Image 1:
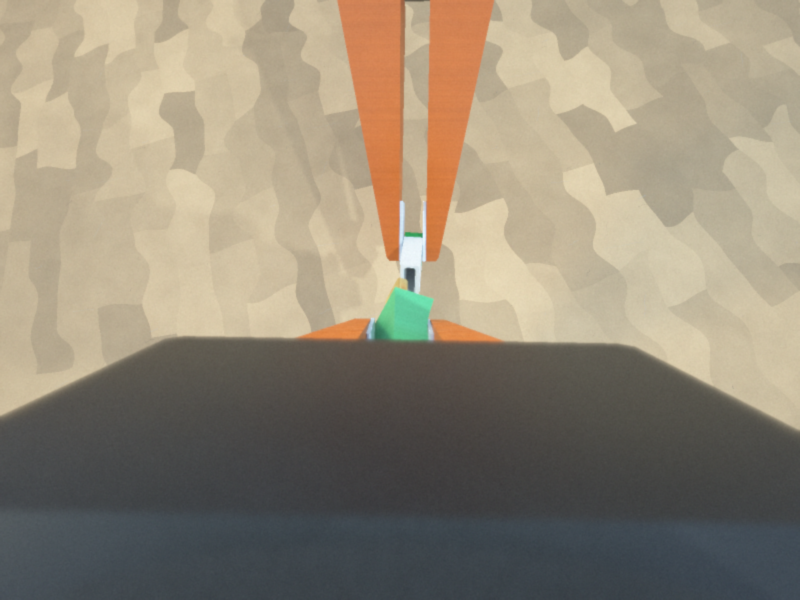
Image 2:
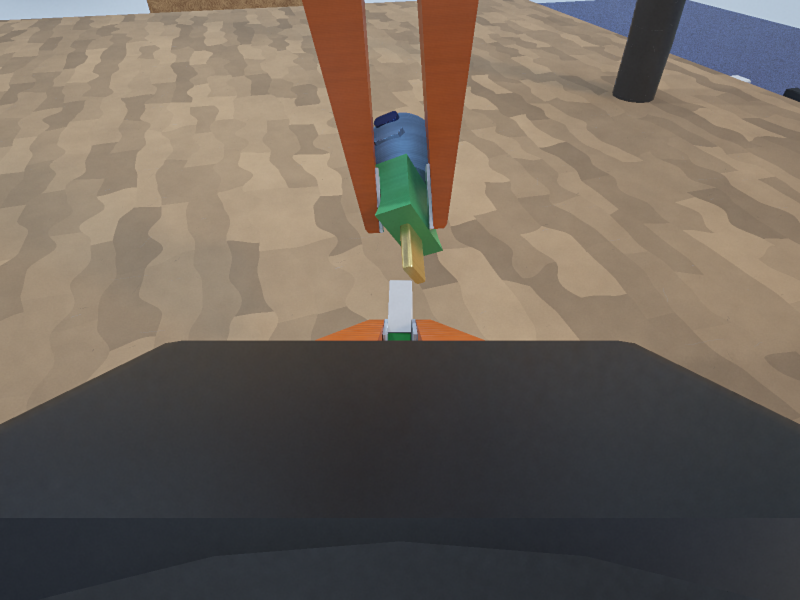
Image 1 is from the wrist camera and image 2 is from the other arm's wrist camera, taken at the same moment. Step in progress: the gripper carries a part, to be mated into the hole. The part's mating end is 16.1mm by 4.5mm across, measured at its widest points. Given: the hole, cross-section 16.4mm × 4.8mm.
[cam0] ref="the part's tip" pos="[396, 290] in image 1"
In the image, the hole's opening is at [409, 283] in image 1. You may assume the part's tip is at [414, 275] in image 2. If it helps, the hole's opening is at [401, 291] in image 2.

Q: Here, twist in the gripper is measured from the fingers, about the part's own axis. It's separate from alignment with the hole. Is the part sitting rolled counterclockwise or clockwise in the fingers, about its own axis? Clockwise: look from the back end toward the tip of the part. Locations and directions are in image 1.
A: Clockwise
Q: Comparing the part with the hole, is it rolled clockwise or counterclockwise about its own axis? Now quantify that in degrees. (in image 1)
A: Clockwise, 22 deg
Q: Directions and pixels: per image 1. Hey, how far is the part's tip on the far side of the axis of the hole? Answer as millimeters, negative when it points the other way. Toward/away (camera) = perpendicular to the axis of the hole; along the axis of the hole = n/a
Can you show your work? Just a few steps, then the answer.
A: Image 1: tip at [396, 290], hole at [409, 283]
Image 2: tip at [414, 275], hole at [401, 291]
Let g be the gap along the axis, d the offset away from image 1's camera, and s the offset to the right in image 1
s ≈ -5.1 mm
In image 1 it looks 3.8 mm out along the axis: 0.63 g + 0.78 d + 0.02 s = 3.8
In image 2 it looks 6.6 mm out along the axis: 0.91 g - 0.42 d - 0.06 s = 6.6
Solving: g = 6.7 mm, d = -0.4 mm
=> -0.4
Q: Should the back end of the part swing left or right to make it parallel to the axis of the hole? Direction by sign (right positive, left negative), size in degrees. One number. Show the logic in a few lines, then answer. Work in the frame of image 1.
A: Tip at [396, 290]
20 mm back along its center line: [395, 324]
If it were straight, that would be at [391, 322]
The difference has a component of 4.4 px right
At about 2.53 px/mm, that's 4.4 / 2.53 = 1.7 mm
Its back end leans asin(1.7 / 20) = 5° that way, so its tip points left
=> -5
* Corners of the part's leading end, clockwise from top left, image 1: [398, 276], [407, 279], [394, 304], [385, 301]
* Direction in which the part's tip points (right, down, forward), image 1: [0.01, -0.69, 0.72]
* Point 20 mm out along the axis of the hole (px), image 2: [402, 248]
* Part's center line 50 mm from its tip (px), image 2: [407, 180]
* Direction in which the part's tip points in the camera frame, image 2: [0.05, 0.89, -0.45]
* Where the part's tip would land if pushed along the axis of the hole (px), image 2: [414, 290]
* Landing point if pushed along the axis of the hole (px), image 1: [397, 281]
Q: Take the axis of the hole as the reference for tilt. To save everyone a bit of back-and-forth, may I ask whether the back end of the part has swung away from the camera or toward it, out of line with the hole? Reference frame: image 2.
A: Away
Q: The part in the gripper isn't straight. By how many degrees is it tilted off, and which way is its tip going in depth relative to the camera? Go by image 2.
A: 3°, tip toward the camera
